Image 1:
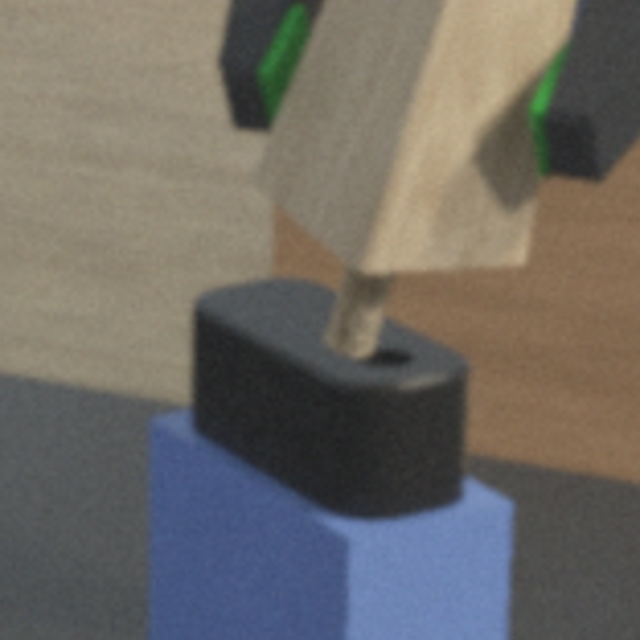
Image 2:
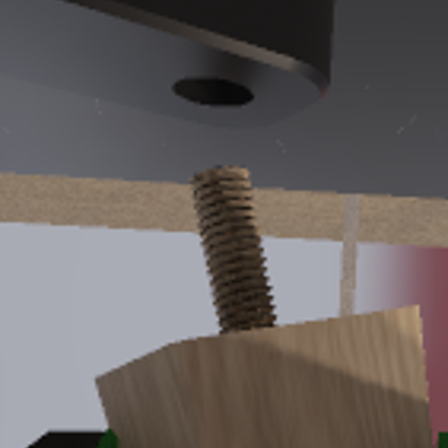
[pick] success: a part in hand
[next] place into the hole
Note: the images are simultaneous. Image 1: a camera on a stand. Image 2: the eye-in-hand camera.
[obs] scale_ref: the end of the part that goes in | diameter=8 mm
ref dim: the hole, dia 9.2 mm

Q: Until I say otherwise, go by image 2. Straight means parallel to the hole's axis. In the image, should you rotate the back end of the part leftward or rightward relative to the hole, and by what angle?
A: Leftward, 14°

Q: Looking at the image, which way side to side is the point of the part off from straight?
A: Left

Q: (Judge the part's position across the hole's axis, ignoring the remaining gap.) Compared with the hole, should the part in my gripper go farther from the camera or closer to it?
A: It should go closer to the camera.

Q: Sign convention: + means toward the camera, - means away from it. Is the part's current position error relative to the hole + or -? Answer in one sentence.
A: The error is -.

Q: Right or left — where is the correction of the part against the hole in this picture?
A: Left

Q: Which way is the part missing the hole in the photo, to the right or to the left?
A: It's missing it to the right.

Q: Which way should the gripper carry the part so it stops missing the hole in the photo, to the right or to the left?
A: It should carry it to the left.
